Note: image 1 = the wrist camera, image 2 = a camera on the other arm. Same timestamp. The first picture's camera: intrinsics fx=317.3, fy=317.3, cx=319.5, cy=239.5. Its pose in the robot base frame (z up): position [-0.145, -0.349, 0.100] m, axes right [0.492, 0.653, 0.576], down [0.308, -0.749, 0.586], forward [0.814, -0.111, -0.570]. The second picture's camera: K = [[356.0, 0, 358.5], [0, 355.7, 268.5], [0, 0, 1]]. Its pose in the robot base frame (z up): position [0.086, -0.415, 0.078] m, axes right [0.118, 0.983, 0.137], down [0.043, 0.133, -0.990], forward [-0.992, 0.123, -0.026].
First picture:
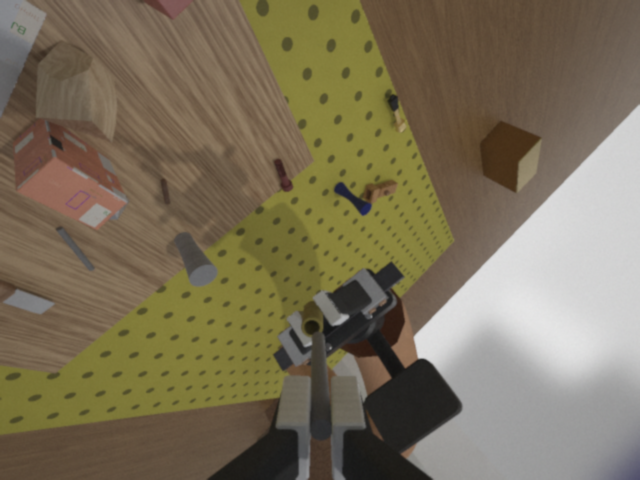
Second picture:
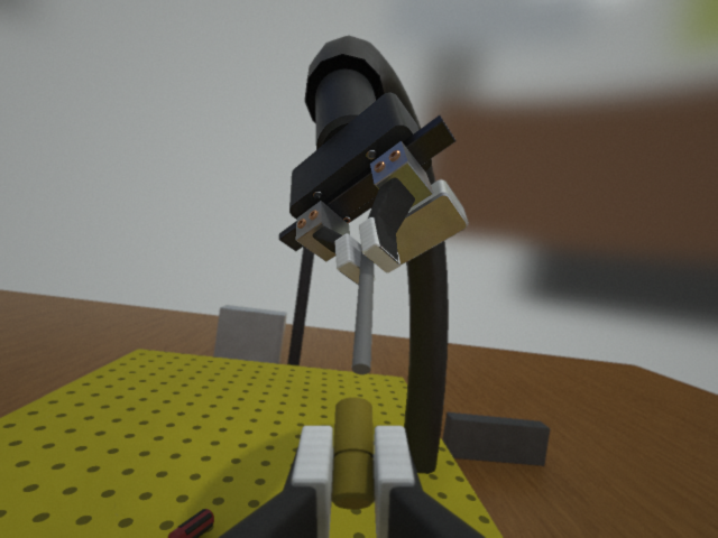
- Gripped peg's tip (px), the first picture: [318, 338]
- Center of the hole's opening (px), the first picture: [311, 327]
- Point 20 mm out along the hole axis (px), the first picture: [310, 347]
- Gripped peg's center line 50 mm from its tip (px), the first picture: [320, 407]
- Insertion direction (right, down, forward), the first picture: [0.01, -0.14, 0.99]
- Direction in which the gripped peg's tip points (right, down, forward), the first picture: [-0.02, -0.08, 1.00]
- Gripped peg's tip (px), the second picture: [361, 369]
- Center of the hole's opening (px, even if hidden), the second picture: [353, 405]
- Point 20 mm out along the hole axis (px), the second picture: [354, 346]
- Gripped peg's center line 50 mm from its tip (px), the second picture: [367, 263]
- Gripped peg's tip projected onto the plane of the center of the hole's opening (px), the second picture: [361, 401]
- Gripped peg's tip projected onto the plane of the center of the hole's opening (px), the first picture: [318, 328]

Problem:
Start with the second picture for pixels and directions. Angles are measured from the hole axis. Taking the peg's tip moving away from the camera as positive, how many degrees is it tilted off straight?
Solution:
-2°

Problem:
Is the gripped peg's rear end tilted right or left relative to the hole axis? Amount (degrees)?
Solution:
Right, 3 degrees

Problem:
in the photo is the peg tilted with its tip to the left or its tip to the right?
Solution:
left

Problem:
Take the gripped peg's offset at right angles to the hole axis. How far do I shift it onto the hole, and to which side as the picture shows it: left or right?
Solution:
2.1 mm to the left

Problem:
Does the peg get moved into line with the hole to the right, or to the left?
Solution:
left

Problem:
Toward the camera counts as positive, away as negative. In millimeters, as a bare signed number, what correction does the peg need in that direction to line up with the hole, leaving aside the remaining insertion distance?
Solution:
-2.1
